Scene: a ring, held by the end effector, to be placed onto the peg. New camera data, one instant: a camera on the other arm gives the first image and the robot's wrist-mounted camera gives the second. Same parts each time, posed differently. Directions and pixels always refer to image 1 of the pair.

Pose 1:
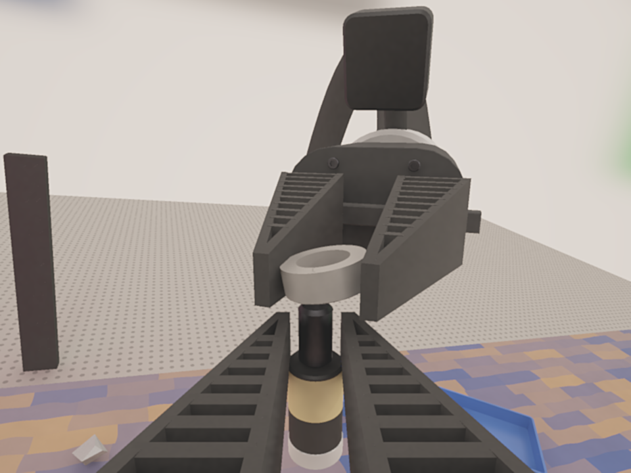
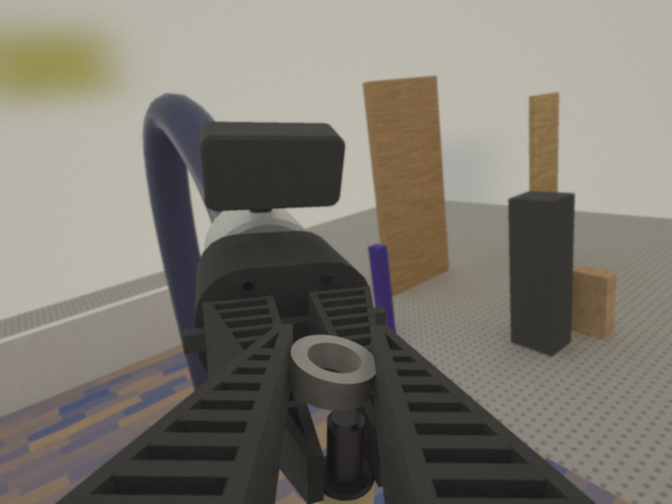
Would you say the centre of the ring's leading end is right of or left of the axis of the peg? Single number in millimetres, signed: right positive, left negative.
3

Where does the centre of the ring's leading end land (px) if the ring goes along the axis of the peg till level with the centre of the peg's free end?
[327, 312]

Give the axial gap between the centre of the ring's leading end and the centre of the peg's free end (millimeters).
7 mm

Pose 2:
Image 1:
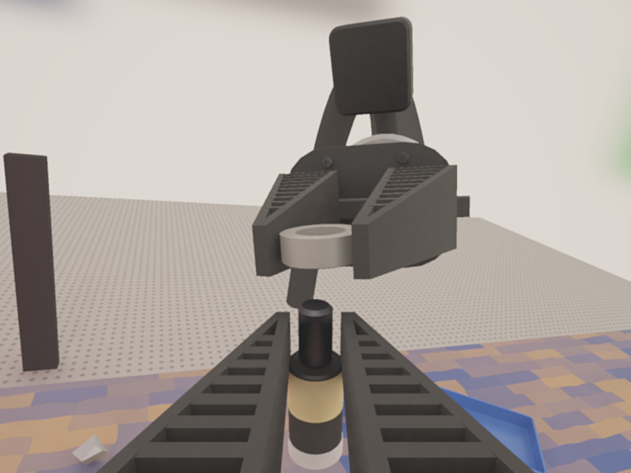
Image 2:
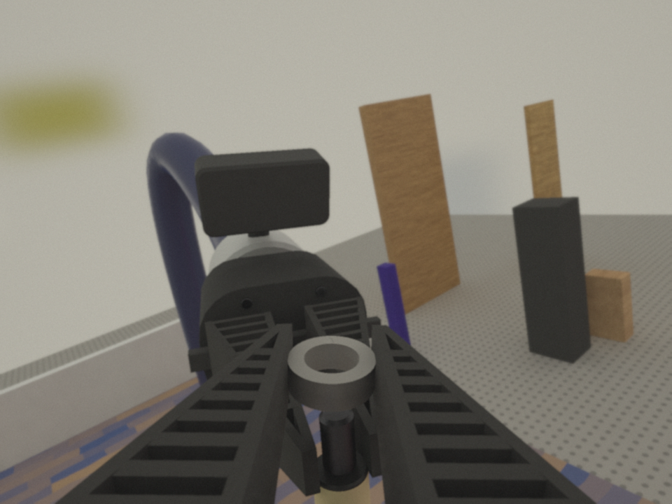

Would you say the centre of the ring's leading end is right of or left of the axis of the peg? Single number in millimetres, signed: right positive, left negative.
2

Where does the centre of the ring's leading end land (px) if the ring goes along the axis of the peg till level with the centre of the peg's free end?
[321, 297]

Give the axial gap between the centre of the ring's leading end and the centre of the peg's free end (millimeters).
12 mm

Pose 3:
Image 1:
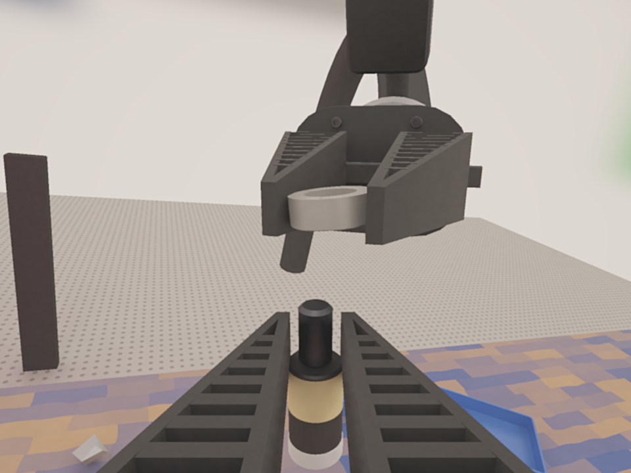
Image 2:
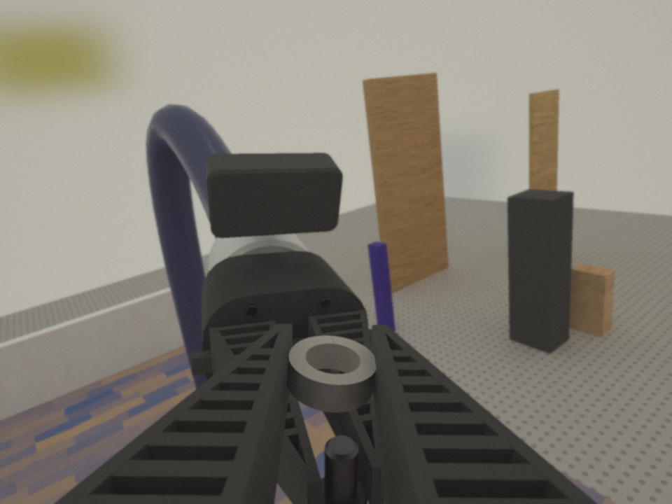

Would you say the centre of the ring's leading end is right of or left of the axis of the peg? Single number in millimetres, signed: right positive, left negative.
5

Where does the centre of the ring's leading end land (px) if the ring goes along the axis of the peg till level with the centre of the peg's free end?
[331, 300]

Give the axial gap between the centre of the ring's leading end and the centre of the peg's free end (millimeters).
23 mm

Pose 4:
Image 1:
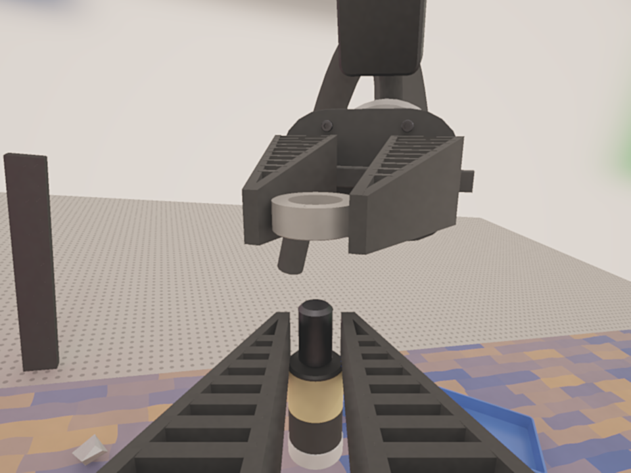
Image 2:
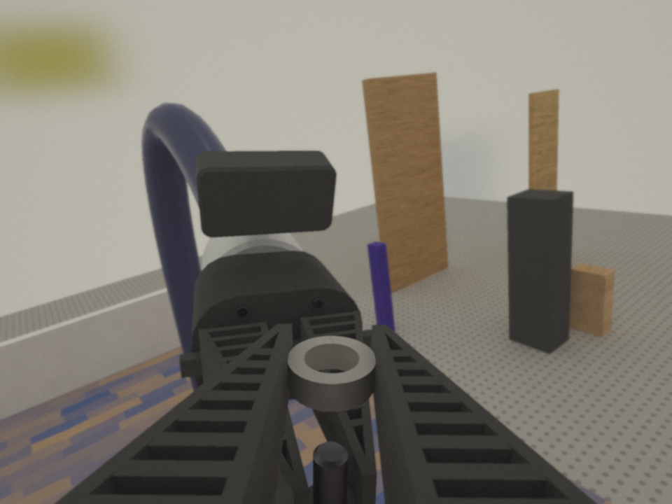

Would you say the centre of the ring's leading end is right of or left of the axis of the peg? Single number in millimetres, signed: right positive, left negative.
0

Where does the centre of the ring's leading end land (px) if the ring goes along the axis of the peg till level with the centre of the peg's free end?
[315, 304]

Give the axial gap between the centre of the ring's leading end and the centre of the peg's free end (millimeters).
22 mm

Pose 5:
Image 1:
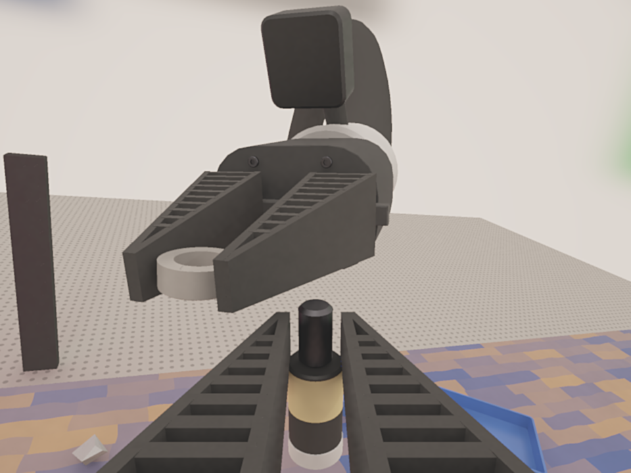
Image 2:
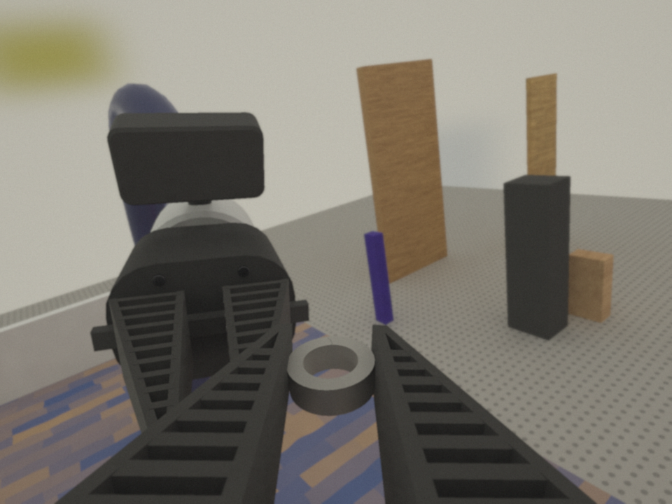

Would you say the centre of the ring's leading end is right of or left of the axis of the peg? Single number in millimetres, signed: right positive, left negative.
-32

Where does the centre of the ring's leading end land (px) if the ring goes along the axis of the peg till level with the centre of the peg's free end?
[201, 299]

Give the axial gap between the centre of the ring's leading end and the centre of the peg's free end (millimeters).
5 mm
